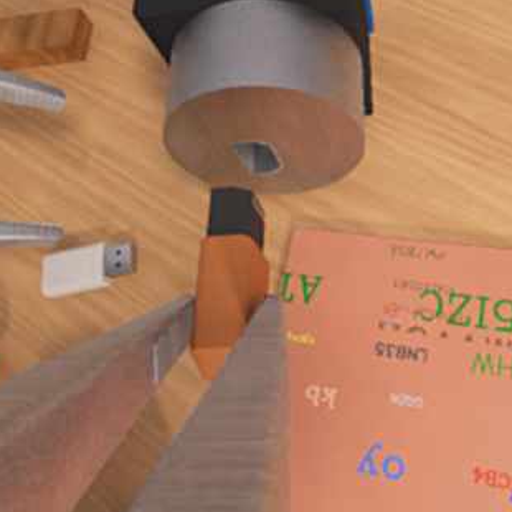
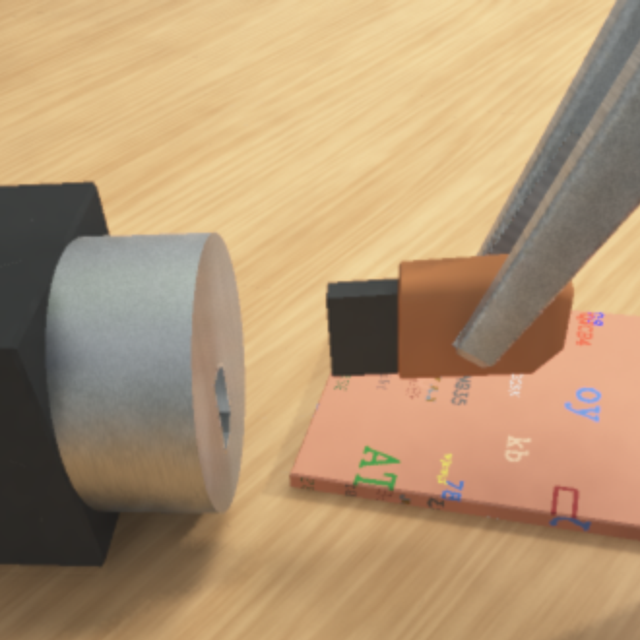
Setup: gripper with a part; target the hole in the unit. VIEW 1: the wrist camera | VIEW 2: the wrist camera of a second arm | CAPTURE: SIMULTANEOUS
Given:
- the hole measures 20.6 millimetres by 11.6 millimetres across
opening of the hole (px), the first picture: (259, 158)
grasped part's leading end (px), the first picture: (241, 203)
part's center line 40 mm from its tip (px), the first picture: (230, 338)
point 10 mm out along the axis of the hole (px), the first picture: (258, 183)
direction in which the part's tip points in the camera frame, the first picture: [0.00, -0.92, 0.40]
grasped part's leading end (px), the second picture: (330, 325)
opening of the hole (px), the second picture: (223, 404)
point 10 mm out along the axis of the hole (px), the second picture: (262, 404)
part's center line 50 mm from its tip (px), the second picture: (560, 313)
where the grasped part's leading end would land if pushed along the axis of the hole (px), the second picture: (212, 328)
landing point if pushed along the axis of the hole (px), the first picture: (245, 123)
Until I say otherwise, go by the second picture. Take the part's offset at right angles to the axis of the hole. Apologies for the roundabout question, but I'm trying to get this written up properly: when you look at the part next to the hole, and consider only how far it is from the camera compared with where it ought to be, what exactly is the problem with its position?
It's too close to the camera
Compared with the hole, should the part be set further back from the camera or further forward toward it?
Further back
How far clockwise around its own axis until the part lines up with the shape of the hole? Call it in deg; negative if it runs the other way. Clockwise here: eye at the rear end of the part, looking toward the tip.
-2
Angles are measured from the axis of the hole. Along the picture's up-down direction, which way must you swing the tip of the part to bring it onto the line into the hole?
Upward
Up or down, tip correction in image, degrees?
Up 2°
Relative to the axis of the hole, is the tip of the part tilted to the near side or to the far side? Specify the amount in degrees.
far side, 2°
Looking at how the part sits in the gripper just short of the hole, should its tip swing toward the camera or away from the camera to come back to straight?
Its tip should swing 2° toward the camera.
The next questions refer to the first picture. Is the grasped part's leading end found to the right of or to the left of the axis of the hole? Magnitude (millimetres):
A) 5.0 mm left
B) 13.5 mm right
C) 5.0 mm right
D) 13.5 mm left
A
